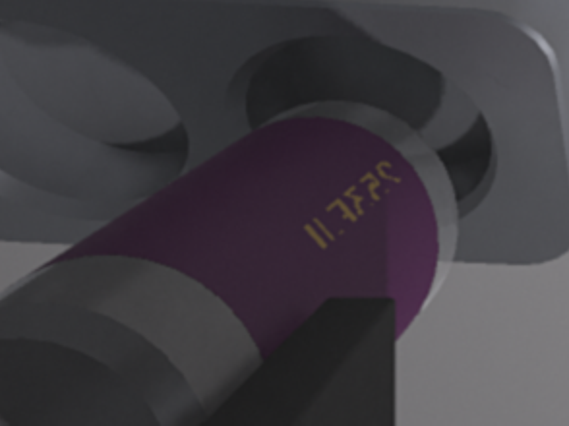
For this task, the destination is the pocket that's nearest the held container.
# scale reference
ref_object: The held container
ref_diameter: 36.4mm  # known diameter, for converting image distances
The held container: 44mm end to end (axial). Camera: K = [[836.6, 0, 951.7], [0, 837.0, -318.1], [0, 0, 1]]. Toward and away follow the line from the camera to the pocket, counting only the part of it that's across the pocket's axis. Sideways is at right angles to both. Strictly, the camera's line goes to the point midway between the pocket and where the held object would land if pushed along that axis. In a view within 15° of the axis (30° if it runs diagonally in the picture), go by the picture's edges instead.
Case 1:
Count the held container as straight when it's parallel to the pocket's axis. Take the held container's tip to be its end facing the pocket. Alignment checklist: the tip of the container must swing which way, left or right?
left
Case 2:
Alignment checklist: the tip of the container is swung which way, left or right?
right
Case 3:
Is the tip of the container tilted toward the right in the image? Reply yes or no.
yes
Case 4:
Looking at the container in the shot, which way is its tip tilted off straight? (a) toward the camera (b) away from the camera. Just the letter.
b
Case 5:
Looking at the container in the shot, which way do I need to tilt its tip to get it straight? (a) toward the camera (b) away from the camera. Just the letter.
a
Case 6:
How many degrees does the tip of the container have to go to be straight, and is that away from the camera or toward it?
16.7°, toward the camera
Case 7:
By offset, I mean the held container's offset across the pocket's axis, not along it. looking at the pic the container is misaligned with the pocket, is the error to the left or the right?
to the right
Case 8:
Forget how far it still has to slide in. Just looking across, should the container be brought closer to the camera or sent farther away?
closer
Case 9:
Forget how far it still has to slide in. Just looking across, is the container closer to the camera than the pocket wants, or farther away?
farther away
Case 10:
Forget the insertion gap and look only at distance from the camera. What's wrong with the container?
Too far from the camera.
